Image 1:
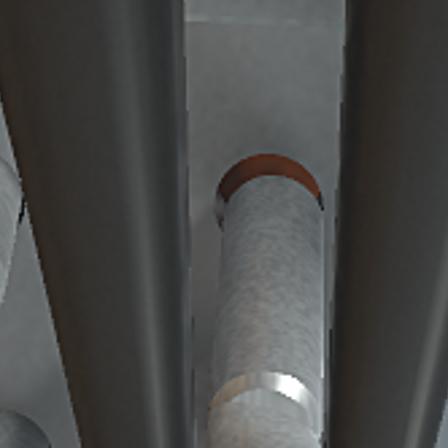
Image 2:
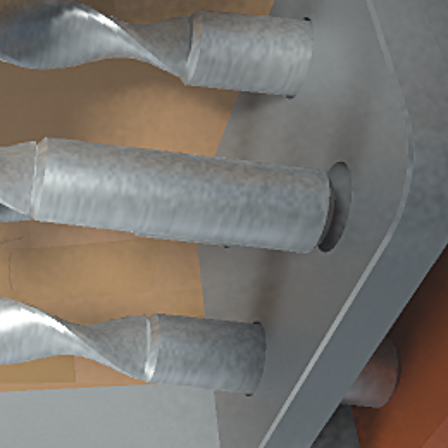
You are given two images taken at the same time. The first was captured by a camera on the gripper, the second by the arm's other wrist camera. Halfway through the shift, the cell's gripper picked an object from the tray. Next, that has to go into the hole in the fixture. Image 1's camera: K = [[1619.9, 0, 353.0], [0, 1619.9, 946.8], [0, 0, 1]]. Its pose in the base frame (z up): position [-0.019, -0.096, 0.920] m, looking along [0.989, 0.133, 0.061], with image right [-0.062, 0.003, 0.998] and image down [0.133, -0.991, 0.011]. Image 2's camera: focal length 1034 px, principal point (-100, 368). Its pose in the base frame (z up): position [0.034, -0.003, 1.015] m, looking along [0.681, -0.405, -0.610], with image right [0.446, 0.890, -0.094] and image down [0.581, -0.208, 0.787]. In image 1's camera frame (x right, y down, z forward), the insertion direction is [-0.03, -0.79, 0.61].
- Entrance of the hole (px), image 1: (268, 207)
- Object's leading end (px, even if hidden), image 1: (273, 219)
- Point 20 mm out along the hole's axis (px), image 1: (268, 321)
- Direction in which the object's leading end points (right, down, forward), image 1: [-0.01, -0.79, 0.61]
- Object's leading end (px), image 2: (321, 212)
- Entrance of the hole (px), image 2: (332, 207)
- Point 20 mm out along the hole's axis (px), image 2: (163, 189)
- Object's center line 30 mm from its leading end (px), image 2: (69, 182)
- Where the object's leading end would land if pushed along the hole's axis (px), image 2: (331, 213)
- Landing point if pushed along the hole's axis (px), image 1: (273, 213)
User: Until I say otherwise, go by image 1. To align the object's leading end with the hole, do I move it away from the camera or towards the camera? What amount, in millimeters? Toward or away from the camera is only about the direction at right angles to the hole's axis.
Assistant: Towards, 0.6 mm
